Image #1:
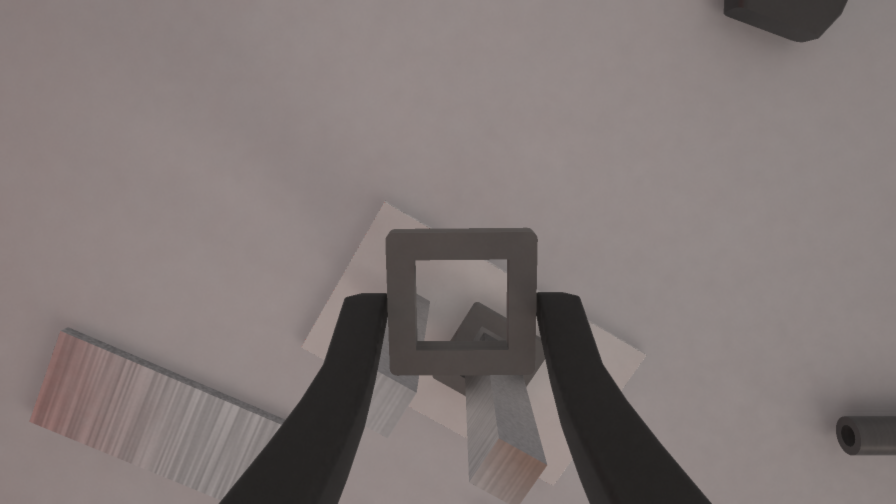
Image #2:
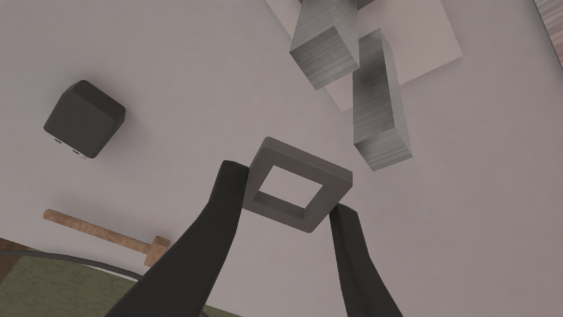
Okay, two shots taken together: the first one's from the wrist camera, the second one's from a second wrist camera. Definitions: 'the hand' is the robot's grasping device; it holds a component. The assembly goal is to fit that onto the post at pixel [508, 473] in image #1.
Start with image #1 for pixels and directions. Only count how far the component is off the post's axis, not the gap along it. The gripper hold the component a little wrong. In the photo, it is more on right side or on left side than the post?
Left side
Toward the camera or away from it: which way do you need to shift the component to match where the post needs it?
Away
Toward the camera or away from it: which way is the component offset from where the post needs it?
Toward
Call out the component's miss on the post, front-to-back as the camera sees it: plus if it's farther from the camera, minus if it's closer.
-34 mm
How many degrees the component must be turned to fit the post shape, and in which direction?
31° clockwise
